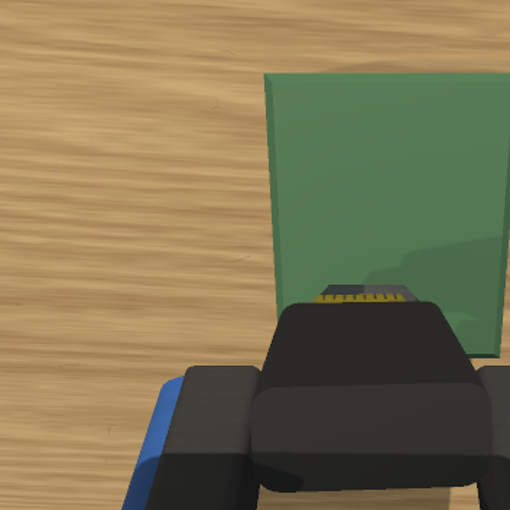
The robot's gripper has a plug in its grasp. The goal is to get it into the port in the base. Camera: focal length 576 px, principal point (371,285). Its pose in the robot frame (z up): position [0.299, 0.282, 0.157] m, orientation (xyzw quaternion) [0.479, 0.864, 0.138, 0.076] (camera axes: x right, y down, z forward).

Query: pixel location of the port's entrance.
(366,305)

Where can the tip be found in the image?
(359,316)

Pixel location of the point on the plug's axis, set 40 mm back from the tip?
(368,407)

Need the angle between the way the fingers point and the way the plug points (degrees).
29 degrees

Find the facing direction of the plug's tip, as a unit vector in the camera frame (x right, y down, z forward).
[-0.05, -0.25, 0.97]

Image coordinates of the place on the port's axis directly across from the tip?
(366,325)

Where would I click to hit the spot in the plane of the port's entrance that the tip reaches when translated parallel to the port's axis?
(360,296)

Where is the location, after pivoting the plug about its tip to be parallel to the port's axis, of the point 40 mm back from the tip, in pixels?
(353,425)

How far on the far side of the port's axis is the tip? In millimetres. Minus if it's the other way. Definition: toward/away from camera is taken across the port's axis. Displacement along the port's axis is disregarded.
-1.9

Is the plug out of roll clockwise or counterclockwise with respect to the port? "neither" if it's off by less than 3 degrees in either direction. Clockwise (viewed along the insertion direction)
neither

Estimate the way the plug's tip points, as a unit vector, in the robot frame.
[0.08, -0.01, -1.00]

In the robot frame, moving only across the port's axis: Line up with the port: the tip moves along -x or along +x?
+x

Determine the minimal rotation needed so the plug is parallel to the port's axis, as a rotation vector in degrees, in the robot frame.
[1, 5, 0]

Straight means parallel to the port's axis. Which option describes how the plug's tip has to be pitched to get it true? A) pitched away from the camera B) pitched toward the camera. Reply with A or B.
B

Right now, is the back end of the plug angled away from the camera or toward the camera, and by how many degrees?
Toward the camera, 4 degrees

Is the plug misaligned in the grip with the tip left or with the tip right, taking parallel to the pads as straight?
left

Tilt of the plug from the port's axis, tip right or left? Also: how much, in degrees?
left, 3 degrees

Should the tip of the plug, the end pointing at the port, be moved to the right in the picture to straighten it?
Yes

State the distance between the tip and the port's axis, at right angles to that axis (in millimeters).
2.4 mm
